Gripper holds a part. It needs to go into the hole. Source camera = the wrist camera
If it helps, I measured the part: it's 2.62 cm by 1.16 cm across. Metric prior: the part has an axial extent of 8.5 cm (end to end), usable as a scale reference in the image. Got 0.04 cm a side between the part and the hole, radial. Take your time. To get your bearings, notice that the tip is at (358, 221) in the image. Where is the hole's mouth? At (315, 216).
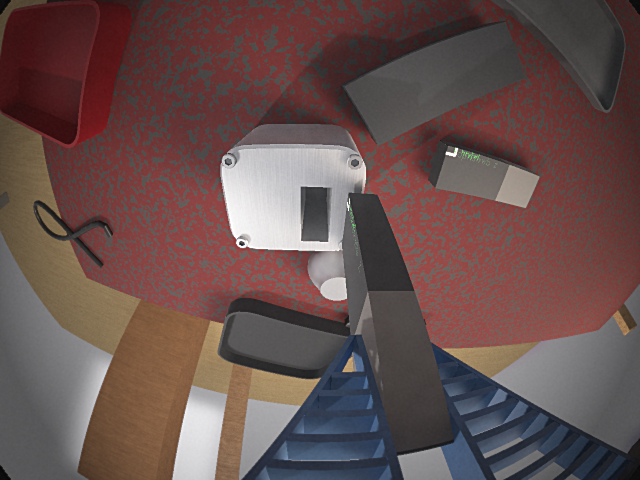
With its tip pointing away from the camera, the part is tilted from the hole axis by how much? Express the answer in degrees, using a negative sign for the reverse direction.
0

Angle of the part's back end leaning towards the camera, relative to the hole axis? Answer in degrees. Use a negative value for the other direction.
0

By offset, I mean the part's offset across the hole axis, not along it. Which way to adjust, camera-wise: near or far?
Near.

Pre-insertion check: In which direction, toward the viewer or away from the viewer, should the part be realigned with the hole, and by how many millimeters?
Toward the viewer, 3.3 mm

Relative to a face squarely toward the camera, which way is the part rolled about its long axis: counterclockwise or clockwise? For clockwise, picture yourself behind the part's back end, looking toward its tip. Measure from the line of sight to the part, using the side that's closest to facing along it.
clockwise

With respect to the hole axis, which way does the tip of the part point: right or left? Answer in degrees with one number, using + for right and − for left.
0

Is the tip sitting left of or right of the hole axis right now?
right

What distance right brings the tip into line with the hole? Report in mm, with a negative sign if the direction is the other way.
-17.8
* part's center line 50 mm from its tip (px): (379, 324)
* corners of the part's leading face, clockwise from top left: (348, 192), (377, 194), (367, 245), (341, 244)
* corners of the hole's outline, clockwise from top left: (300, 186), (332, 187), (328, 242), (300, 241)
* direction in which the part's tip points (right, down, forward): [0.00, -0.61, 0.79]
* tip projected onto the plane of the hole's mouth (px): (357, 218)
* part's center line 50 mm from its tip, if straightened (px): (379, 324)
